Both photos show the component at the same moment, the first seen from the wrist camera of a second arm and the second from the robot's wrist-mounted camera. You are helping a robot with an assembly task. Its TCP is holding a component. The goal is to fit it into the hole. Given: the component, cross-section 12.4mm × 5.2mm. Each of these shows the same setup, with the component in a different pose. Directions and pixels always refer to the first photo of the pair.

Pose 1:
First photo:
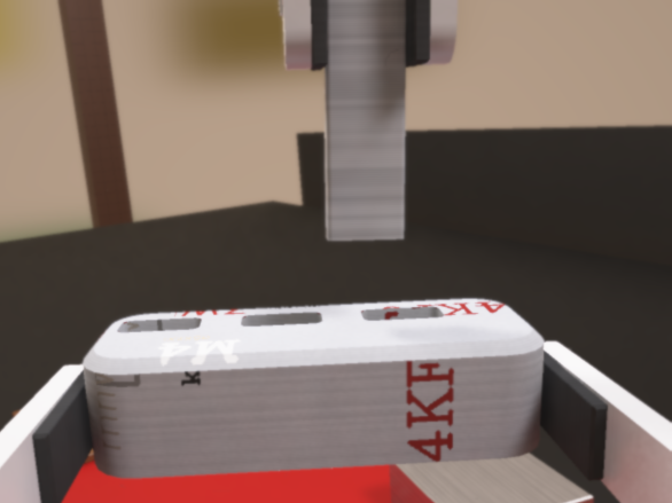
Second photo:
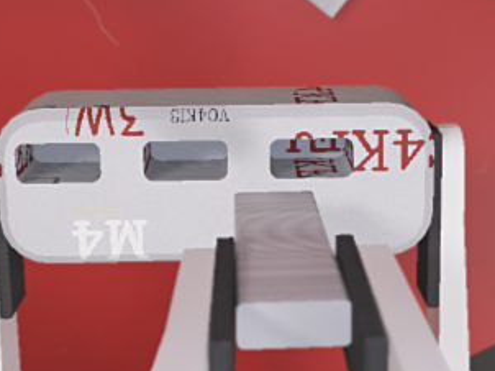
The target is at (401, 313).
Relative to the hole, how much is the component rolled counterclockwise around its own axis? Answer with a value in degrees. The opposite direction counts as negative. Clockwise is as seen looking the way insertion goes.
0

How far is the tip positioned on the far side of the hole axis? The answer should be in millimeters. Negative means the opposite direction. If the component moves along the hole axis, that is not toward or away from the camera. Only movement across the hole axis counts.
-5

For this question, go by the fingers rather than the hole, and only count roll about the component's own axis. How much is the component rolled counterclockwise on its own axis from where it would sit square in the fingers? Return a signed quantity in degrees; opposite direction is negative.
0

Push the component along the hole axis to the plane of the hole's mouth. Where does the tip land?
(365, 322)

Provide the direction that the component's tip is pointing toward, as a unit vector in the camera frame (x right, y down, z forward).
[0.02, 0.98, 0.22]

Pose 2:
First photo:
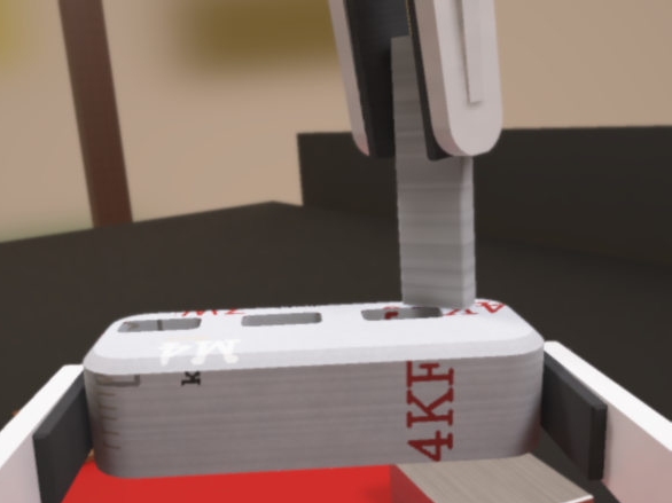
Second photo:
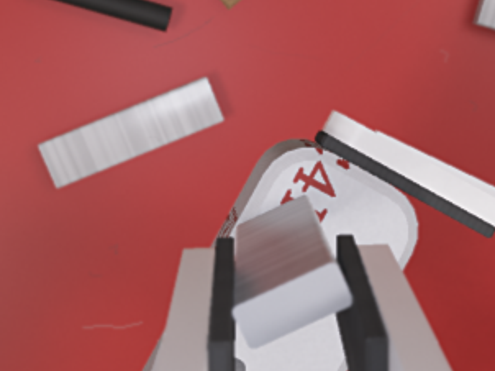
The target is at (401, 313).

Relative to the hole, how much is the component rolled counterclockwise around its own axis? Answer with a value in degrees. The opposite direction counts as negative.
-36

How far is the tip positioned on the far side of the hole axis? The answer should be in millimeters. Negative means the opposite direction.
+5

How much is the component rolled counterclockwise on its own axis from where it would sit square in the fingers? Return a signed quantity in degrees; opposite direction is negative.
+24

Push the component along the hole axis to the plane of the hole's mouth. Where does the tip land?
(438, 306)

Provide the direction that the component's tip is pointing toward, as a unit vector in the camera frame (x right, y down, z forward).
[0.07, 0.98, 0.21]

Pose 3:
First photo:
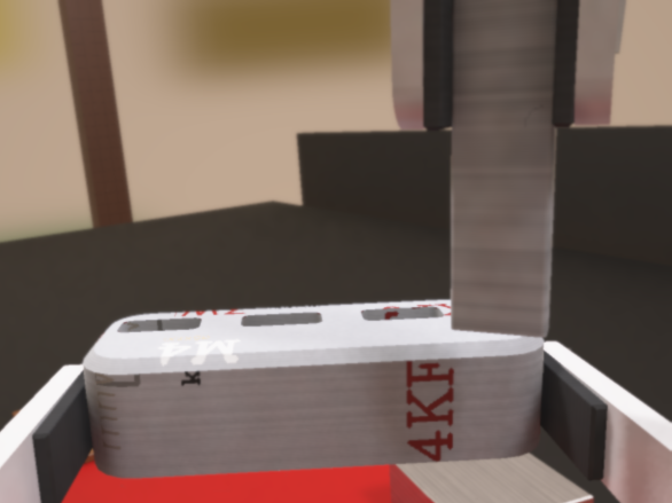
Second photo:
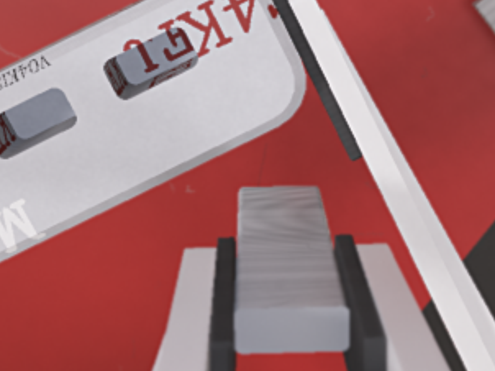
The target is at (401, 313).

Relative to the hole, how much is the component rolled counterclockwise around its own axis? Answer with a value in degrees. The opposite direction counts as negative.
-25

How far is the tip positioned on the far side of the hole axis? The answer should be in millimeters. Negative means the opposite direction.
-25

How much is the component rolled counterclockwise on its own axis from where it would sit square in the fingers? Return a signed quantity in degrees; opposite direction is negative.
0

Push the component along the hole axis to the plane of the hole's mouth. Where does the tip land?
(498, 367)

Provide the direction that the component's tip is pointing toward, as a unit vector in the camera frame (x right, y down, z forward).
[0.05, 0.97, 0.25]
